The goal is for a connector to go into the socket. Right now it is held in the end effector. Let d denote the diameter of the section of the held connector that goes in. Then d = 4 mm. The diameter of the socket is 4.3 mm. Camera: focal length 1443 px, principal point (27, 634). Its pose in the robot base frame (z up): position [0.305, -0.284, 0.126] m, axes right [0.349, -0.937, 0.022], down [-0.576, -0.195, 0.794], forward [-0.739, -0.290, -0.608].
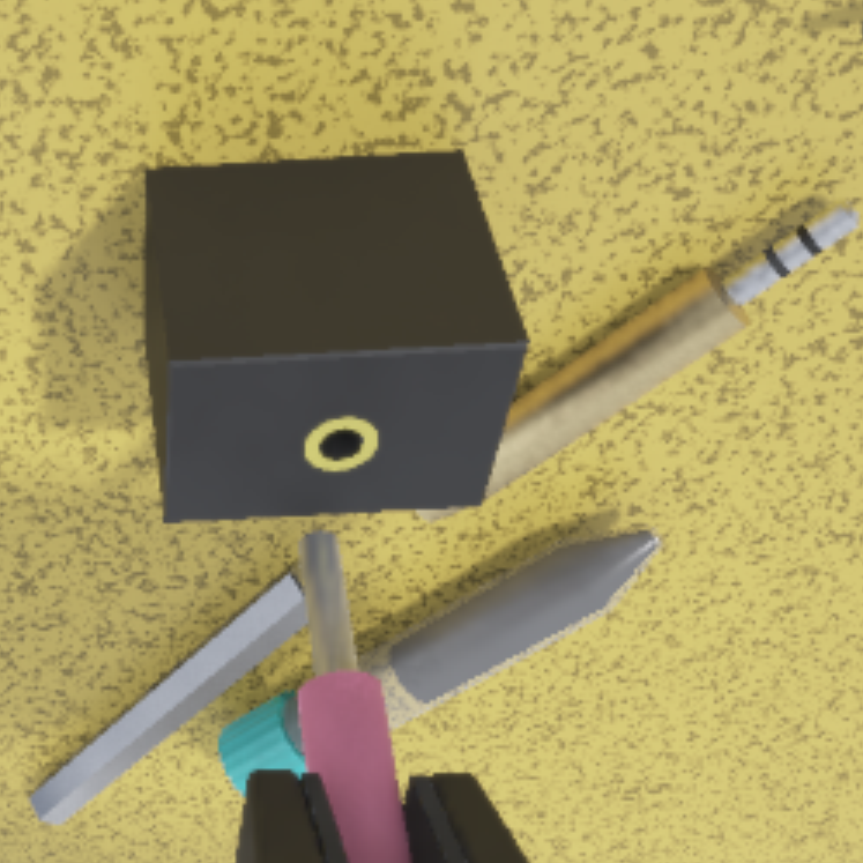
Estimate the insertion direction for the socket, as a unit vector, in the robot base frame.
[0.00, 0.00, -1.00]
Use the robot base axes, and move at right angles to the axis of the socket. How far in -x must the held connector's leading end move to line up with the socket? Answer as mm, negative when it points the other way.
-11
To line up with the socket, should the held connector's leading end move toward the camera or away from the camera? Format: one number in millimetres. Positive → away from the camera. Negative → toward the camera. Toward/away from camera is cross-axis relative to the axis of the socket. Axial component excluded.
-10
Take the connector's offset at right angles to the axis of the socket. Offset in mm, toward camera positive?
-10 mm
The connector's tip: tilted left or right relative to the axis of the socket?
Right
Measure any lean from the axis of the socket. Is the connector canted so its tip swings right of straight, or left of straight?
Right
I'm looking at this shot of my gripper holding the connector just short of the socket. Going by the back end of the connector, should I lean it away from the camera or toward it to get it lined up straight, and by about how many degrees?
Toward the camera, 4°
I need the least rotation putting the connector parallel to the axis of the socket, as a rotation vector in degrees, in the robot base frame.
[-1, 4, 0]
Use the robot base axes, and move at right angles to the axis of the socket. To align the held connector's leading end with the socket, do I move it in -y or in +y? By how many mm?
+y, 3 mm
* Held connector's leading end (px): (317, 538)
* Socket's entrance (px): (341, 444)
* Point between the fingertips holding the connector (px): (354, 819)
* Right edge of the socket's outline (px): (363, 439)
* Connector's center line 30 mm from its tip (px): (356, 809)
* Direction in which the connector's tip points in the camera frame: [-0.01, -0.84, 0.55]
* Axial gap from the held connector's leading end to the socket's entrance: 2 mm
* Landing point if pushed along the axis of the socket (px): (314, 523)
